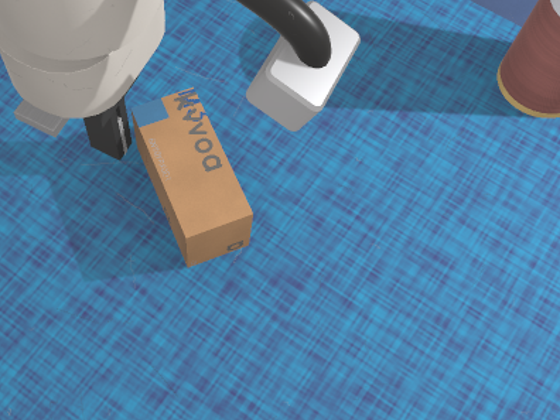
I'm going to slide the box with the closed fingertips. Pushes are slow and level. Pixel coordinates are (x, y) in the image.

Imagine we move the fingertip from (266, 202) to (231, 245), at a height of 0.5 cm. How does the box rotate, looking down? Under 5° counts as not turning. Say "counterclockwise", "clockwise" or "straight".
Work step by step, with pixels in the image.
In the image, it goes mostly down.
The center of mass is at (190, 177). Projected to the push's height, it's at (191, 190).
The push's line passes right of the center of mass.
Pushing down, right of the center of mass, turns it clockwise.
Answer: clockwise
